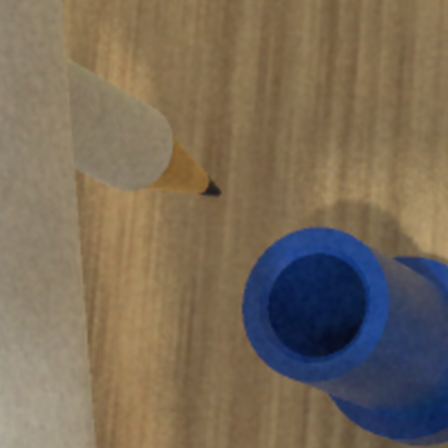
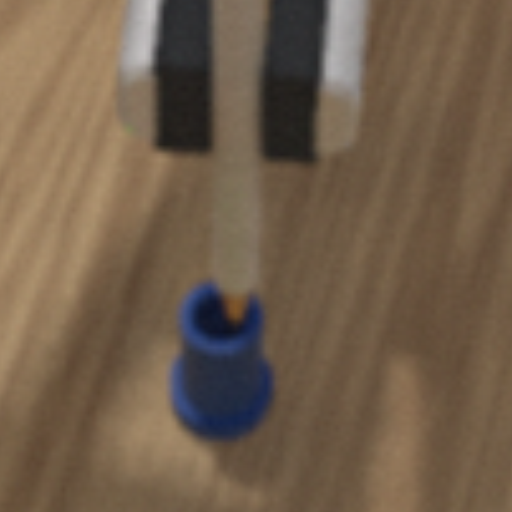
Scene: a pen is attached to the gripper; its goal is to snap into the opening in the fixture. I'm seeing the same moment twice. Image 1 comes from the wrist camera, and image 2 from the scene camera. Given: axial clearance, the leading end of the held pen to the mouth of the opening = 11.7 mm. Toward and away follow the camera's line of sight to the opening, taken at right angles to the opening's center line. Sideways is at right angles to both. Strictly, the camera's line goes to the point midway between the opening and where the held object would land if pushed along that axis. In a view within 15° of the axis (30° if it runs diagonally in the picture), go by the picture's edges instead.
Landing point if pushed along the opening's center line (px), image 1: (271, 221)
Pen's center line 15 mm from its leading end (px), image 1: (139, 151)
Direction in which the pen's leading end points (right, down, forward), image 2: [-0.01, 0.54, 0.84]
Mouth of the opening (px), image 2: (221, 316)

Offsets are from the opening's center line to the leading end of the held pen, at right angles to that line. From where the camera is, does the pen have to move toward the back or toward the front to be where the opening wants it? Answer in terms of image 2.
back

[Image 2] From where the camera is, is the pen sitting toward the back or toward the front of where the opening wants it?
front

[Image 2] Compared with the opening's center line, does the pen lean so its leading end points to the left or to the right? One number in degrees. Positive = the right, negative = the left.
0

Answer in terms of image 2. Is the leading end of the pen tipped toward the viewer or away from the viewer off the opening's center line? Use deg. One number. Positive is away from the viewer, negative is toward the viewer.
0
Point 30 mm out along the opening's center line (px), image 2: (221, 223)
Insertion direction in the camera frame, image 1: [0.52, 0.29, 0.80]
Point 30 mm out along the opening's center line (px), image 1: (164, 232)
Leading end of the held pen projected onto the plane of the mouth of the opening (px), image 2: (235, 361)
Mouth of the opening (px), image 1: (314, 303)

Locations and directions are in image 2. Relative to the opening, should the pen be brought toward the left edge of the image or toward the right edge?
It should be brought toward the left edge.

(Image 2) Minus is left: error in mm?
2 mm
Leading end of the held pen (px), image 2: (236, 326)
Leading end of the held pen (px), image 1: (217, 192)
